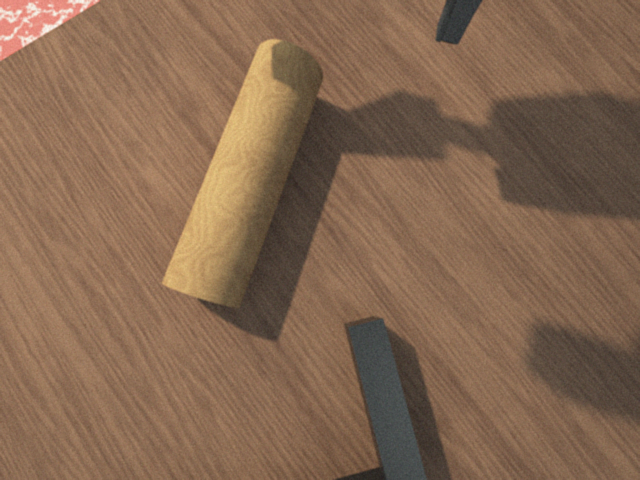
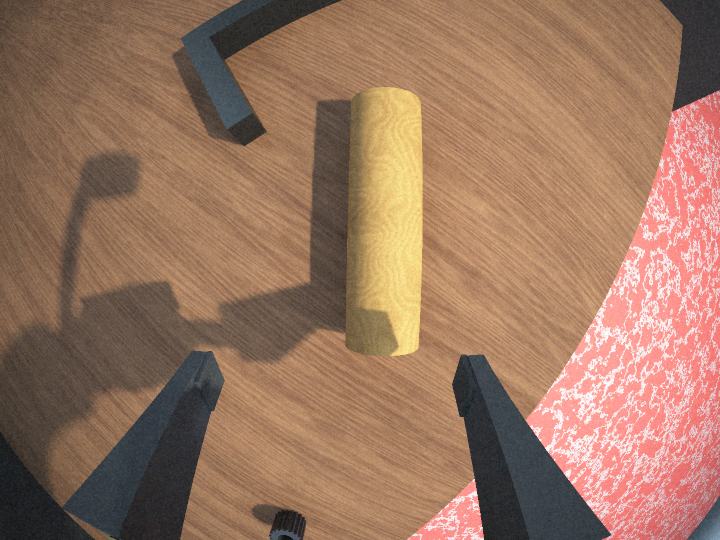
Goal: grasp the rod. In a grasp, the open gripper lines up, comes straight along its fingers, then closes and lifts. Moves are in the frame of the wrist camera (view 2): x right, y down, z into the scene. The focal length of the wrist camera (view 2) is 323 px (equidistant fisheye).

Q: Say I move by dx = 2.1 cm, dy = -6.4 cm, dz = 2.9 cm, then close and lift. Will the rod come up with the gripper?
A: No

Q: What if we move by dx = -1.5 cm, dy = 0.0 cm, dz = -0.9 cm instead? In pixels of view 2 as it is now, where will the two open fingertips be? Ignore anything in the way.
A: [176, 368] and [422, 379]

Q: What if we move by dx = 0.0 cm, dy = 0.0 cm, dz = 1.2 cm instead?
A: [230, 358] and [447, 361]

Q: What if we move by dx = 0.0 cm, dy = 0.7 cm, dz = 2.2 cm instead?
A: [239, 366] and [441, 369]

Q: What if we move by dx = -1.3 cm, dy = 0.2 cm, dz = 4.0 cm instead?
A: [228, 347] and [408, 351]
